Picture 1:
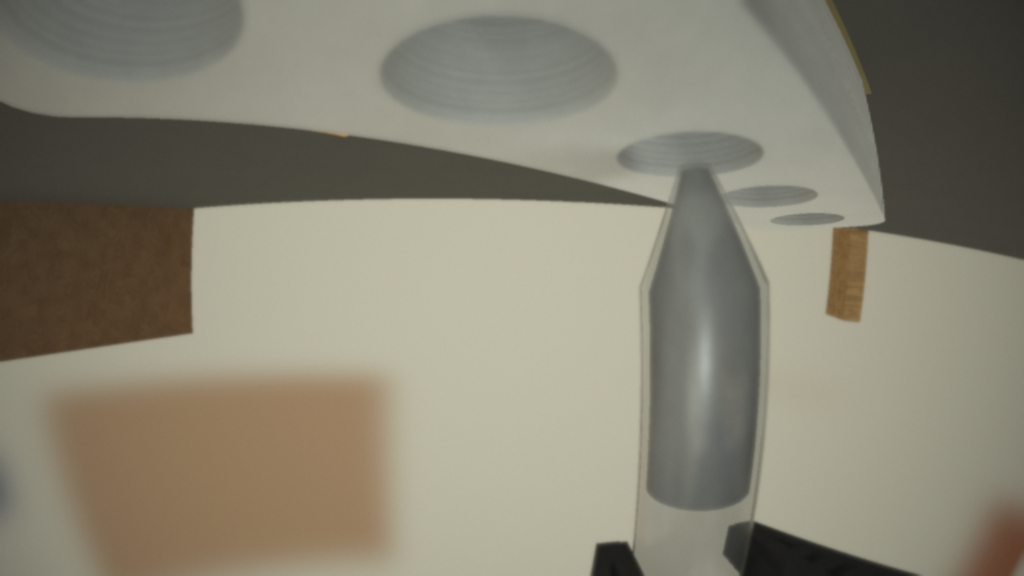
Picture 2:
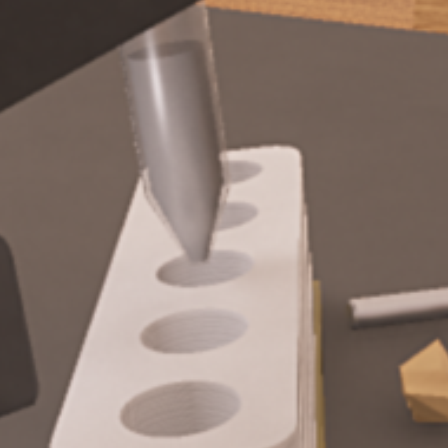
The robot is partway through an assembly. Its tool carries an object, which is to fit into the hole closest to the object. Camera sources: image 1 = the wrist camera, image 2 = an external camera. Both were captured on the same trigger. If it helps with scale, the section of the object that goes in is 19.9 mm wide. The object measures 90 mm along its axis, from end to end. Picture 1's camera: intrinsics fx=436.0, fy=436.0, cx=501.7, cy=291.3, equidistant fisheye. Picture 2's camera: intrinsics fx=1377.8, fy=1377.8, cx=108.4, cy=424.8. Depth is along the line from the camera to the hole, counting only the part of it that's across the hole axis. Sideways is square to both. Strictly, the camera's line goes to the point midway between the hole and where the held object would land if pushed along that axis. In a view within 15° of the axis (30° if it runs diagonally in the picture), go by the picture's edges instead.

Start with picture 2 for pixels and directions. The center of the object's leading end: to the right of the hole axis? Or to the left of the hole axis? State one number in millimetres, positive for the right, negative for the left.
-1.1
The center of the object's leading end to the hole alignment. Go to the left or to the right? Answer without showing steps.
Right
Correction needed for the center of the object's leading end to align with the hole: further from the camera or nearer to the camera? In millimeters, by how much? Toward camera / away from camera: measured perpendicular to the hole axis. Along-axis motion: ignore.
Further, 0.6 mm
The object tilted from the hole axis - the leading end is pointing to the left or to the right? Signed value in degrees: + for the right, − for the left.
1
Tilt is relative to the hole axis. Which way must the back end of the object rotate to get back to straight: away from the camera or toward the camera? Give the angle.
Toward the camera, 2°
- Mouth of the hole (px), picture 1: (690, 157)
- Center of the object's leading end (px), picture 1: (694, 166)
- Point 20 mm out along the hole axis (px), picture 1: (696, 287)
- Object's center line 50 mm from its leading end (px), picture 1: (697, 487)
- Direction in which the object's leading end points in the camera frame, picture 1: [-0.04, -1.00, 0.00]
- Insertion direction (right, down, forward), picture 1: [0.00, -1.00, 0.00]
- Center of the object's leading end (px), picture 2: (199, 262)
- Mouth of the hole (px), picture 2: (204, 267)
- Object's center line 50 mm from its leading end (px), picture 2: (165, 48)
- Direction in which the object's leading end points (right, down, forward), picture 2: [0.18, 0.89, 0.42]
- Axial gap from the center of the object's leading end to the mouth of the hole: 1.7 mm
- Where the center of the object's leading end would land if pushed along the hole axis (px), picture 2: (200, 269)
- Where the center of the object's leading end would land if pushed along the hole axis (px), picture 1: (693, 155)
